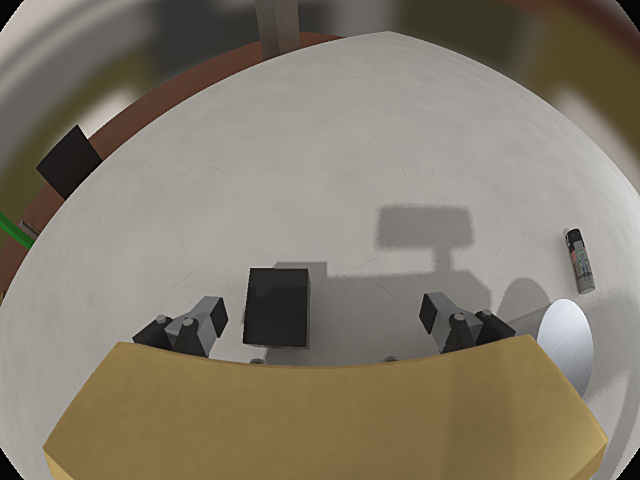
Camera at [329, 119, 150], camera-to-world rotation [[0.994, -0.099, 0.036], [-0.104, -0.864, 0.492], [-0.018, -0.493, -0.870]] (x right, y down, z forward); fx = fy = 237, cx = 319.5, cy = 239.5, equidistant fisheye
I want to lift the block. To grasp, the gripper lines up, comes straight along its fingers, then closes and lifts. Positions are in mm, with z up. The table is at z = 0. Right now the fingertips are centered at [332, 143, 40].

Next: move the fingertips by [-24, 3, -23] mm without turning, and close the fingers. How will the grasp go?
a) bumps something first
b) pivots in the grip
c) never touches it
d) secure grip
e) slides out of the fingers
d

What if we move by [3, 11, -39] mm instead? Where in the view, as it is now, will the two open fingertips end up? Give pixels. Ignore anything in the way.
[253, 305] and [400, 302]

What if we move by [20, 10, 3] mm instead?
[262, 286] and [451, 279]

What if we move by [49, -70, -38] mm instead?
[336, 426] and [479, 399]

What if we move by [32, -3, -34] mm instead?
[297, 323] and [445, 313]

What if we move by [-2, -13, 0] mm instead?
[221, 334] and [422, 331]

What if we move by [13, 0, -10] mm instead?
[255, 312] and [434, 305]
